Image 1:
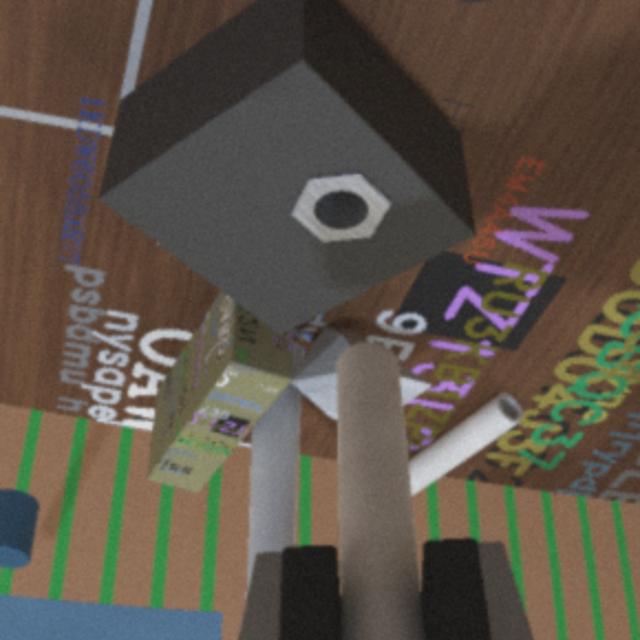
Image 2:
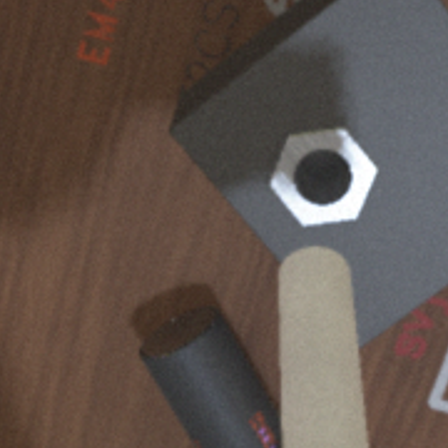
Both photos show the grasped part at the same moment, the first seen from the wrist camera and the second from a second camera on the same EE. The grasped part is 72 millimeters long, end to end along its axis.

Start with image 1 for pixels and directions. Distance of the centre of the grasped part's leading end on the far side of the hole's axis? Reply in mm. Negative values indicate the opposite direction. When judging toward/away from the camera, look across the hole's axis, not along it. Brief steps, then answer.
Image 1: leading end at [367, 367], hole at [341, 210]
Image 2: leading end at [314, 275], hole at [323, 178]
Let g be the gap along the axis, d the offset away from image 1's camera, and s the offset to the right in image 1
s ≈ 4.1 mm
In image 1 it looks 27.9 mm out along the axis: 0.7 g + 0.72 d - 0.01 s = 27.9
In image 2 it looks 14.6 mm out along the axis: 0.29 g - 0.94 d - 0.16 s = 14.6
Solving: g = 43.0 mm, d = -3.0 mm
=> -3.0
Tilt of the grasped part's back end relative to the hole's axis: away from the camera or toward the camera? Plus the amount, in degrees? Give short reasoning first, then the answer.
If it were straight, the grasped part would be seen about 53° from end-on
It's seen about 38° from end-on
Its back end leans 53 - 38 = 15° toward the camera, so its leading end points away from the camera
=> toward, 15°
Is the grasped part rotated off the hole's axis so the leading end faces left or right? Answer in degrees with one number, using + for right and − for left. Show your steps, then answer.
Leading end at [367, 367]
50 mm back along its center line: [380, 585]
If it were straight, that would be at [374, 632]
The difference has a component of 5.4 px right
At about 6.86 px/mm, that's 5.4 / 6.86 = 0.8 mm
Its back end leans asin(0.8 / 50) = 1° that way, so its leading end points left
=> -1
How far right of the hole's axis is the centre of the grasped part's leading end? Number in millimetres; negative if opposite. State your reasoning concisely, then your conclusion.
Leading end at [367, 367], hole at [341, 210]
Gap along the axis ≈ 43.2 mm
Pushed straight in, it lands at [360, 199]
Its miss has a component of 19.8 px right
Scale that way ≈ 4.82 px/mm
Offset = 19.8 / 4.82 = 4.1 mm
=> 4.1
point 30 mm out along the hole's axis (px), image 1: [343, 321]
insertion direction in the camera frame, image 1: [0.03, -0.79, 0.62]
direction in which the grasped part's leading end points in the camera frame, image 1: [0.04, -0.59, 0.81]
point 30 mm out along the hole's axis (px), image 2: [334, 228]
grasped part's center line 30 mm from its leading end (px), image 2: [322, 408]
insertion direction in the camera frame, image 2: [0.04, -0.35, 0.94]
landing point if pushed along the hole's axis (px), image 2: [302, 194]
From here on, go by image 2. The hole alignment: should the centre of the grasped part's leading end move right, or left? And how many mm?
right, 4.5 mm
